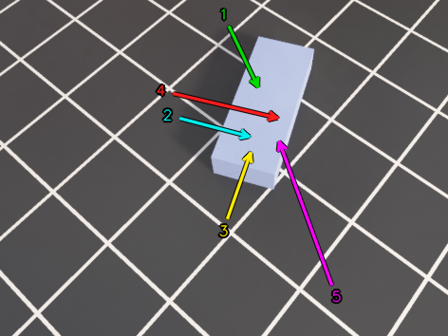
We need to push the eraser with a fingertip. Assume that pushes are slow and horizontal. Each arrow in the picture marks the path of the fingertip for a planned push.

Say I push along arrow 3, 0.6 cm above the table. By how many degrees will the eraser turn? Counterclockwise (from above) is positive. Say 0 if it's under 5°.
0
